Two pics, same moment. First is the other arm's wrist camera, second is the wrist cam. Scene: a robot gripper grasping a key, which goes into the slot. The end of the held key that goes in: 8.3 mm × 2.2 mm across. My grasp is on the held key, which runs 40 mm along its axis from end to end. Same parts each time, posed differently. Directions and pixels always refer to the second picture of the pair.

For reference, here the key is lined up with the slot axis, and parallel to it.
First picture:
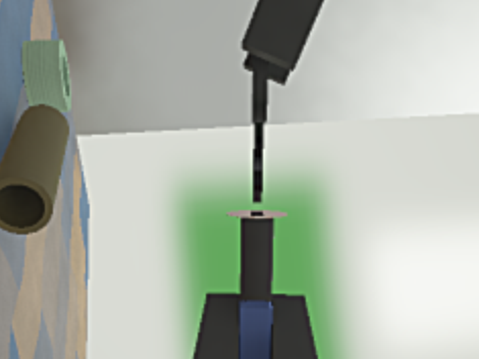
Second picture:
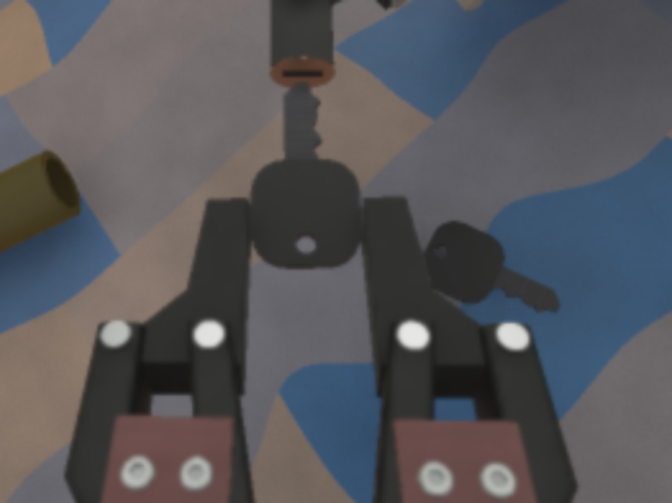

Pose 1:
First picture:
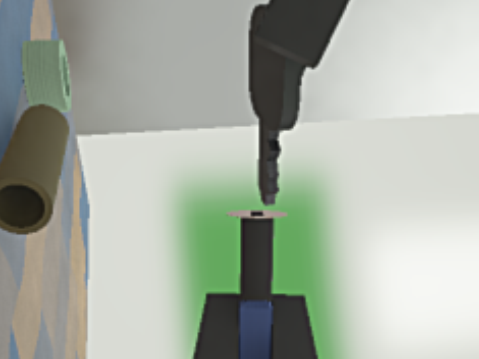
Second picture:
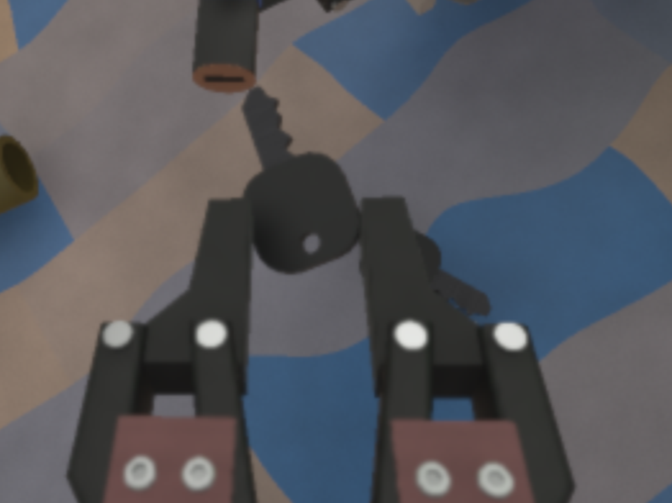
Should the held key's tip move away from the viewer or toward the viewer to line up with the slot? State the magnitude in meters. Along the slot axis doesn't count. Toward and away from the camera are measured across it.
Away, 0.0030 m
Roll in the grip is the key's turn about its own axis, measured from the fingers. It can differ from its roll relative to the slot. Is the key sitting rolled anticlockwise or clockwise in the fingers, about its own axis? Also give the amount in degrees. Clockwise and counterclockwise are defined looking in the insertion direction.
Anticlockwise, 17°
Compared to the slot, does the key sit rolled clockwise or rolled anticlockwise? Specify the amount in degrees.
Anticlockwise, 17°
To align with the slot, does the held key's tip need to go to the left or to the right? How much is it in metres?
Left, 0.0070 m
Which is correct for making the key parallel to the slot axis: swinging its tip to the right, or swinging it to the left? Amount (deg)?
Right, 21°
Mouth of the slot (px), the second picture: (224, 79)
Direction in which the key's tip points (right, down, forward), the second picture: [-0.30, -0.88, 0.38]

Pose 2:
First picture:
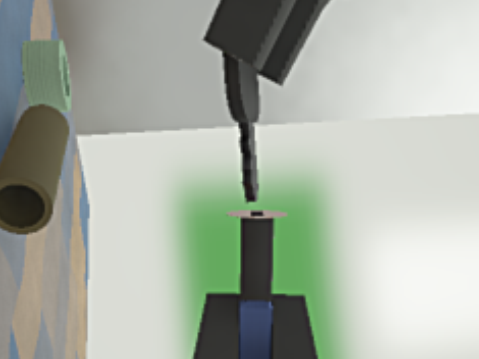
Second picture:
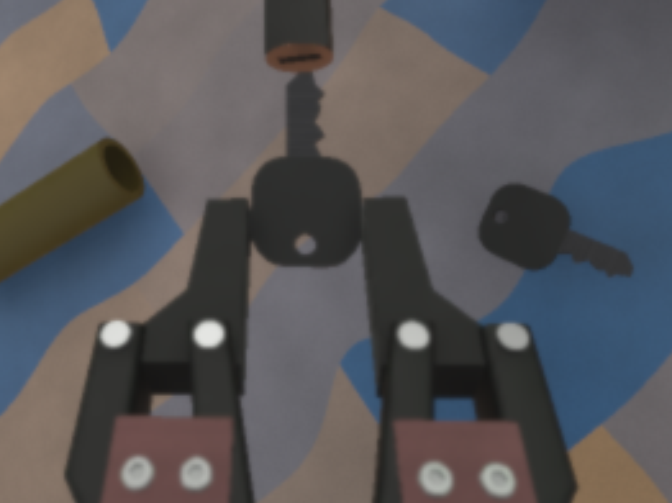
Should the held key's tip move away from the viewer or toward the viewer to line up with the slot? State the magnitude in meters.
Toward, 0.0011 m
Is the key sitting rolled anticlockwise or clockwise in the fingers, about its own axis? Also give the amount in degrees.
0°
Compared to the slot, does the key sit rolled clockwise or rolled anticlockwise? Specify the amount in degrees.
Clockwise, 11°
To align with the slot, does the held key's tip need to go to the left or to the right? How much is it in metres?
Left, 0.0013 m
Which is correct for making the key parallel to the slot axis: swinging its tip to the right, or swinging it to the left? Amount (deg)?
Left, 2°
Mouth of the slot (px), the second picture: (299, 58)
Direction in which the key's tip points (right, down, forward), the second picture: [0.03, -0.97, 0.23]

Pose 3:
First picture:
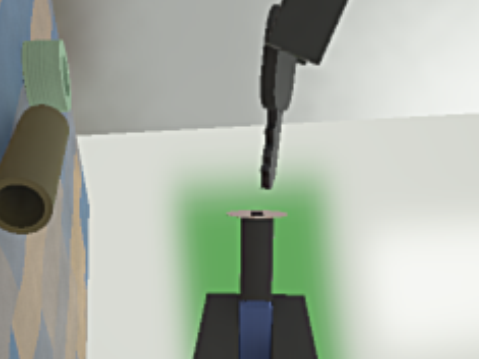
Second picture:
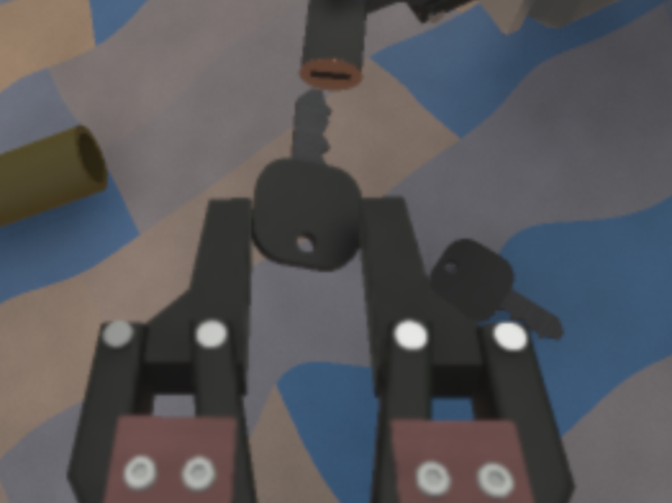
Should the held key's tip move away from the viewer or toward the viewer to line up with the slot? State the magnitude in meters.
Away, 0.0020 m
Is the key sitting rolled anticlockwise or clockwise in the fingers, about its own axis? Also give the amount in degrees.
Clockwise, 15°
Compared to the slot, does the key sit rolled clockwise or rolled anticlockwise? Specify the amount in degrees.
Clockwise, 14°
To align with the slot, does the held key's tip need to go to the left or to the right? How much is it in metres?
Right, 0.0028 m
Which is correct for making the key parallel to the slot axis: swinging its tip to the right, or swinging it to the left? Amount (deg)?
Right, 2°
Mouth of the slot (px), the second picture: (330, 75)
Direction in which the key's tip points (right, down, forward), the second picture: [0.11, -0.87, 0.48]

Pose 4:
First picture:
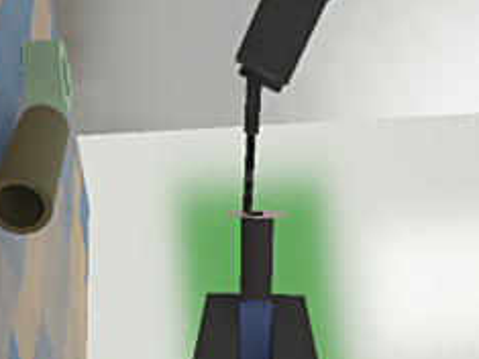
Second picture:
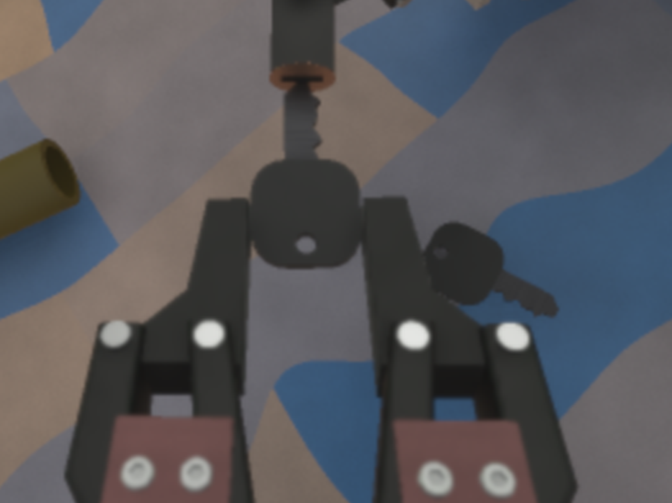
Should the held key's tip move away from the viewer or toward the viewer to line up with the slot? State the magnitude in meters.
Toward, 0.0023 m
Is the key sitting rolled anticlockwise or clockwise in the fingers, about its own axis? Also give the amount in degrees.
0°
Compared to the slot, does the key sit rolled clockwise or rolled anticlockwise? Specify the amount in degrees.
0°
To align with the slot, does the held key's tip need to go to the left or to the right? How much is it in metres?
Left, 0.0001 m
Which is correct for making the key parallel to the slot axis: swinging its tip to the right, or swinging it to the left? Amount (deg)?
Right, 2°
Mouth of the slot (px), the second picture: (302, 78)
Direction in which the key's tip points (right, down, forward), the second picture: [0.02, -0.91, 0.40]

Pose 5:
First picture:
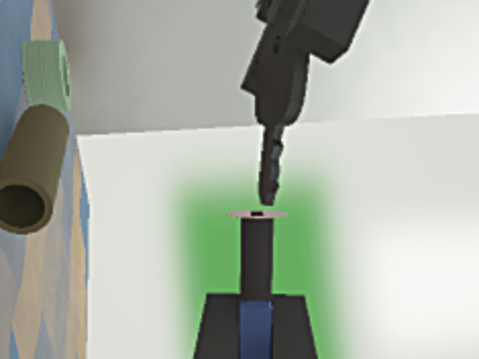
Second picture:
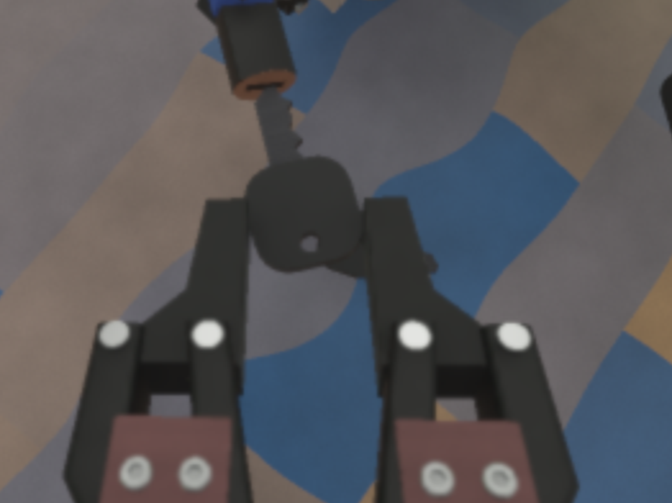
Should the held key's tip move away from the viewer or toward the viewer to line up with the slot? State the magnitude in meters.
Away, 0.0021 m
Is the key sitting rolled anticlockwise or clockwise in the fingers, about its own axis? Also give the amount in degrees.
Anticlockwise, 3°
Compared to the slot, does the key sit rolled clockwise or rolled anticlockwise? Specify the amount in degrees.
Anticlockwise, 20°
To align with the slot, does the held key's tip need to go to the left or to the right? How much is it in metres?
Left, 0.0009 m
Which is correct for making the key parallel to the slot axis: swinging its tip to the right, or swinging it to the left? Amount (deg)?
0°
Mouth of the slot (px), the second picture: (264, 86)
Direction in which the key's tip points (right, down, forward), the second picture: [-0.21, -0.88, 0.43]
